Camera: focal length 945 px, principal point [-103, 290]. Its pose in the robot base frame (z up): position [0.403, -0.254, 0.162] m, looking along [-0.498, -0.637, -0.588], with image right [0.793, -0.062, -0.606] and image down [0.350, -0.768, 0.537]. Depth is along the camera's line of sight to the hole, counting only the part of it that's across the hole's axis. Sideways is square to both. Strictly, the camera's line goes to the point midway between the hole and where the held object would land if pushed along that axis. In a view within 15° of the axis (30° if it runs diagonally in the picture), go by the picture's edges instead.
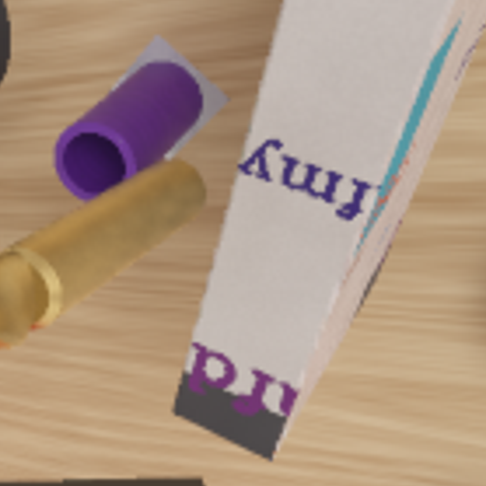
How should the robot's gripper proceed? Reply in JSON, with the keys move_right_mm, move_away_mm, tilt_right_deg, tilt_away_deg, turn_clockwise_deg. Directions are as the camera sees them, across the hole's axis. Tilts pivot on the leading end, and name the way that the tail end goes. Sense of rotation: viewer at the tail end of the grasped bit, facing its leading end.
{"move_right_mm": -14.0, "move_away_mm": 9.2, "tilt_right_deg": 8, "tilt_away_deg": 6, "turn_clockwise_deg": 0}

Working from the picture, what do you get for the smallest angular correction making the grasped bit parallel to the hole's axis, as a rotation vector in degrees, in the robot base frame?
[9, 3, -1]

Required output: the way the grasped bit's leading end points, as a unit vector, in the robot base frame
[0.01, -0.23, -0.97]

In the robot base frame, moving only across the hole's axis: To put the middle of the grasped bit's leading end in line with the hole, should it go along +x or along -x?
-x

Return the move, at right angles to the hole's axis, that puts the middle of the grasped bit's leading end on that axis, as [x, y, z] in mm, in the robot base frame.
[-16.7, -0.5, 0.8]

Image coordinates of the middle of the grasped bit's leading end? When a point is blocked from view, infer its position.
[175, 190]

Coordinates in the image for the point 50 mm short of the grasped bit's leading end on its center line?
[32, 282]

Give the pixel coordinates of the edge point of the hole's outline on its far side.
[74, 184]

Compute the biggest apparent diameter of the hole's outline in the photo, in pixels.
67 px

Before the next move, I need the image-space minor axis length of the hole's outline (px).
57 px

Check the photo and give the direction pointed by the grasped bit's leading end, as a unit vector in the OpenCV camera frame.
[0.61, -0.34, 0.71]

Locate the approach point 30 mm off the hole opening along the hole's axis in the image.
[16, 235]

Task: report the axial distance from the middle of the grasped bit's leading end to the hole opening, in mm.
1.9 mm

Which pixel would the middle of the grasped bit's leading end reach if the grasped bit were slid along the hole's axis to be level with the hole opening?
[179, 185]

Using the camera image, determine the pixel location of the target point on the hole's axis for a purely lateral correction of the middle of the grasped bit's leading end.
[89, 168]
